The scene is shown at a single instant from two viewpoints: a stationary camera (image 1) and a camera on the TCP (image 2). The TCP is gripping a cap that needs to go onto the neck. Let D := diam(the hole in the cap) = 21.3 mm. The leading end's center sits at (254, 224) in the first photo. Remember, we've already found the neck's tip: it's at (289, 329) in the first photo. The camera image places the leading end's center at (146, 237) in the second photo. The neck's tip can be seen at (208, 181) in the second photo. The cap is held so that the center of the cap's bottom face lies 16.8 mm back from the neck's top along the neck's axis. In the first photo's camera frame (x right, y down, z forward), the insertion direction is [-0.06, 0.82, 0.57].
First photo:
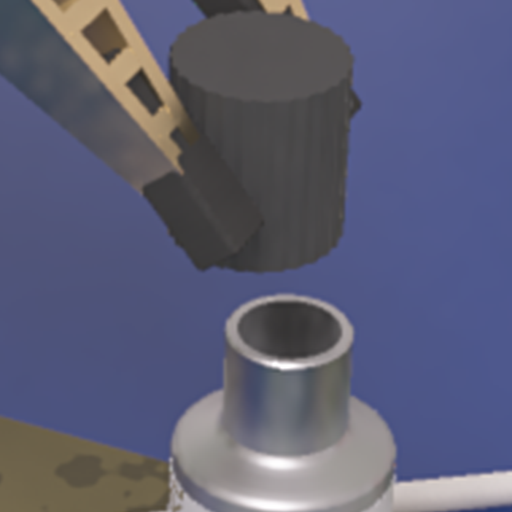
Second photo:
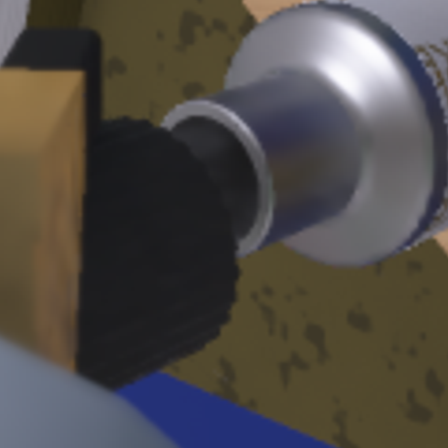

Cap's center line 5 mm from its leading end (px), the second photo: (112, 250)
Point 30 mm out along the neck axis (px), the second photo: (12, 254)
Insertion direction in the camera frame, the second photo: [0.65, -0.20, 0.73]
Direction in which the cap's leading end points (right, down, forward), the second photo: [0.65, -0.20, 0.73]
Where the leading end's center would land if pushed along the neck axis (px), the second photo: (249, 196)
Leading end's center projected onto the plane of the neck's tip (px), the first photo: (250, 318)
